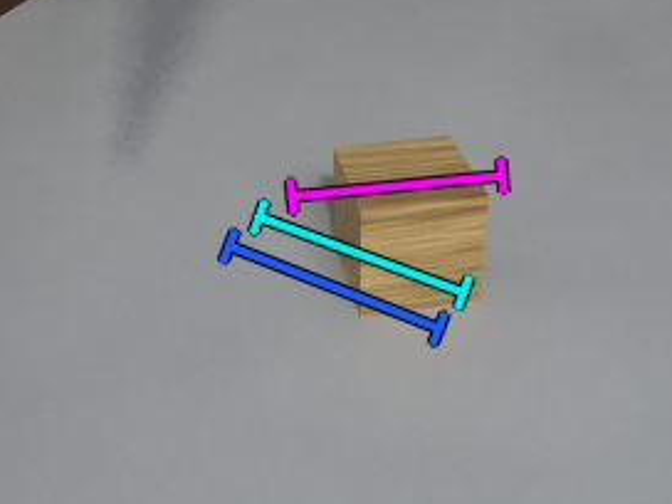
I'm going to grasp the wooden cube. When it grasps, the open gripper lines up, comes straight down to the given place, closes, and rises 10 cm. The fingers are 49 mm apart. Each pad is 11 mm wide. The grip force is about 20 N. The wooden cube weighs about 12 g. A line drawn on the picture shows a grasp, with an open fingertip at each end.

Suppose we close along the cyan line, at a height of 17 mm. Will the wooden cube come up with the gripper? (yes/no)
no
